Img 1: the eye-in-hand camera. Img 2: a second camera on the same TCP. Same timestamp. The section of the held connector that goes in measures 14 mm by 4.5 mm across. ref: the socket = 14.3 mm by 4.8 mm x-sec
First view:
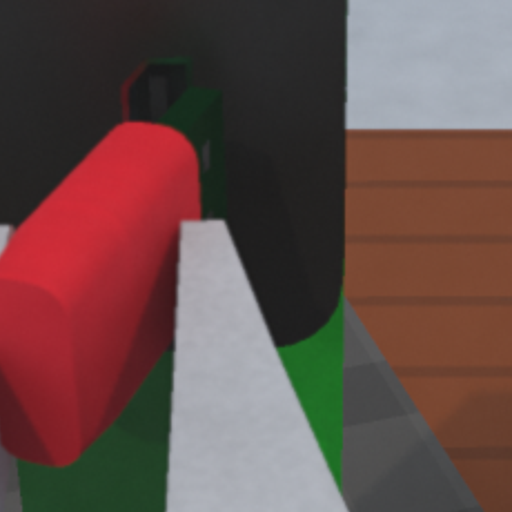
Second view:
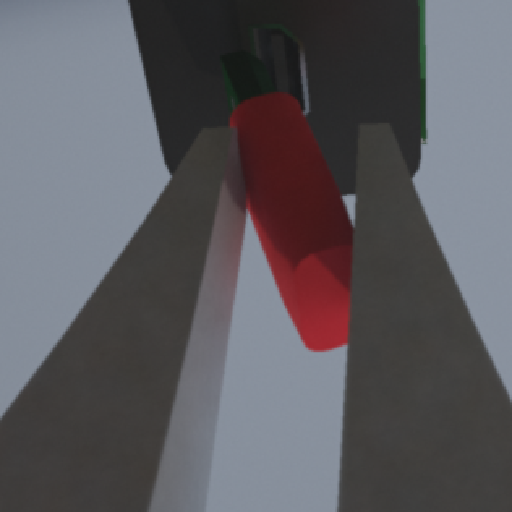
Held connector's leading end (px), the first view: [200, 164]
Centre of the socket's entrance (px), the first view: [160, 142]
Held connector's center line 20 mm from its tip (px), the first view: [99, 287]
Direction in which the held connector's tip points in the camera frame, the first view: [0.29, -0.50, 0.82]
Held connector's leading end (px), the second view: [247, 98]
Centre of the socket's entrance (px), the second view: [280, 77]
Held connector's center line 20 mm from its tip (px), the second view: [298, 218]
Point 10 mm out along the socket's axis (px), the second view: [274, 137]
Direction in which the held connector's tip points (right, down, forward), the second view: [-0.38, -0.64, 0.66]
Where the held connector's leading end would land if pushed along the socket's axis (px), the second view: [250, 77]
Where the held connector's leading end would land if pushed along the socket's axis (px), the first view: [201, 143]
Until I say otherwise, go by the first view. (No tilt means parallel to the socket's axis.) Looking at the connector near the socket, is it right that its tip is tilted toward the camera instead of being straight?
Yes
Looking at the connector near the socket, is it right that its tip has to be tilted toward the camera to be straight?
No
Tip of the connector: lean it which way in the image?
Left
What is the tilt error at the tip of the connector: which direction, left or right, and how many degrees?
Right, 20°
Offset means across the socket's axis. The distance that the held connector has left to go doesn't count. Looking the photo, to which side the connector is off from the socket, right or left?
Right
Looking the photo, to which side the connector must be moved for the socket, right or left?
Left
